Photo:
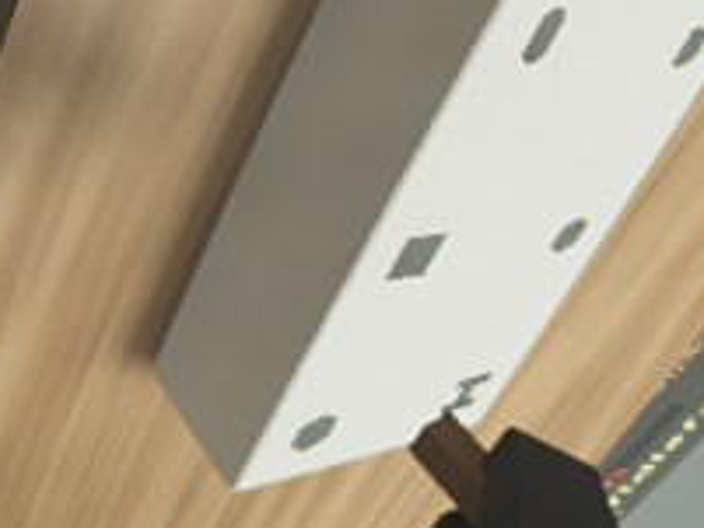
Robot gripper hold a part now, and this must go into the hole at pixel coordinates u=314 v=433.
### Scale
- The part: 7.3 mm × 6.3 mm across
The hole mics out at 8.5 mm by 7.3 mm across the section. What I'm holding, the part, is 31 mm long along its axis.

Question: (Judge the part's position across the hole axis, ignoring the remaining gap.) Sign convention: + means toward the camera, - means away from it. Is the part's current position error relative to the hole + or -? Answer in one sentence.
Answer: The error is +.

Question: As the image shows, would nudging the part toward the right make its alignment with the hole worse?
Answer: Yes

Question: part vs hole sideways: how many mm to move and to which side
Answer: 11 mm, left
